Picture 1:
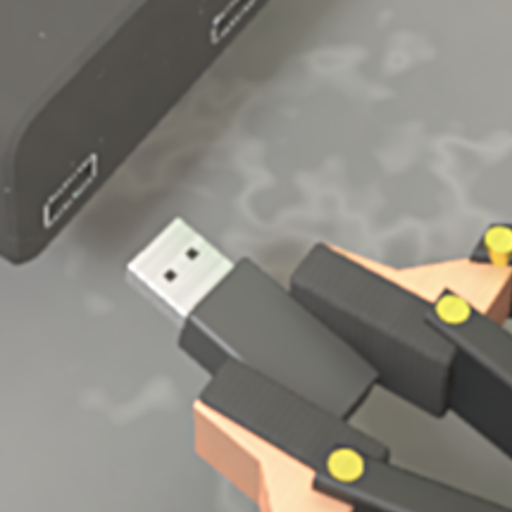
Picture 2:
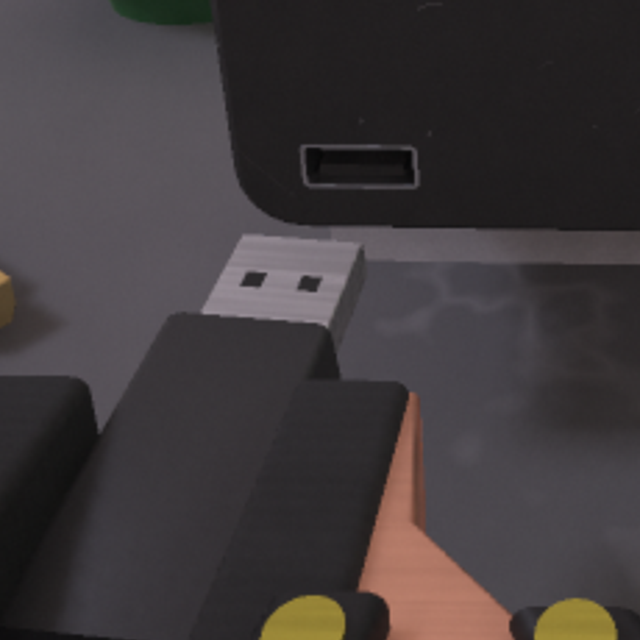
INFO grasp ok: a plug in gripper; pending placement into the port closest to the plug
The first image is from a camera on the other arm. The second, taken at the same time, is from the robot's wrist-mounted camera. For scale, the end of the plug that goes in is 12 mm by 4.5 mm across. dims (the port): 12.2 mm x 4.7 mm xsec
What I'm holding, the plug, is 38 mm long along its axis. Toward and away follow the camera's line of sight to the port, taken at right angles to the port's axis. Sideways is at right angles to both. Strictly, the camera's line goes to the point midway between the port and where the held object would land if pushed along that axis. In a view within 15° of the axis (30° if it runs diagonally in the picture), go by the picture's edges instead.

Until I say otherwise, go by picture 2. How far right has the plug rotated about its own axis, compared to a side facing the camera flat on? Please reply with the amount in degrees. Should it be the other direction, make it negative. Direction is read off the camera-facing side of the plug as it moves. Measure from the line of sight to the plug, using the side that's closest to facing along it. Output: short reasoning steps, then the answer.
Across its leading end, its midline runs from [246, 248] to [366, 258]
Square to the camera, that would run from [247, 230] to [363, 276]
So it's rolled about 26° left
Final answer: -26
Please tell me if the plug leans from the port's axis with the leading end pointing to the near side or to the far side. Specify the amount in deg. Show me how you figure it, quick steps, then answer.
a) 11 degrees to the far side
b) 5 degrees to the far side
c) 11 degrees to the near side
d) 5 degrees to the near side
If it were straight, the plug would be seen about 39° from end-on
It's seen about 50° from end-on
Its rear end leans 50 - 39 = 11° to the far side, so its leading end points to the near side
Final answer: c
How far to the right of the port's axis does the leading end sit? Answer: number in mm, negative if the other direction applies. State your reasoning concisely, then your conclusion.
Leading end at [306, 253], port at [359, 166]
Gap along the axis ≈ 16.6 mm
Pushed straight in, it lands at [347, 166]
Its miss has a component of 11.8 px left
Scale that way ≈ 9.01 px/mm
Offset = 11.8 / 9.01 = 1.3 mm
Final answer: -1.3
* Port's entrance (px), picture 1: [70, 190]
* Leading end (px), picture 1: [150, 247]
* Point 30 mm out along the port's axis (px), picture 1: [228, 285]
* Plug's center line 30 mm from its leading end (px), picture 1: [302, 379]
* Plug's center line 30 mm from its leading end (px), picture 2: [167, 553]
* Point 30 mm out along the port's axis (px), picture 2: [279, 347]
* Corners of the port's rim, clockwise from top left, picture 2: [303, 147], [412, 149], [415, 185], [307, 183]
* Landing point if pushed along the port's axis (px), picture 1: [65, 196]
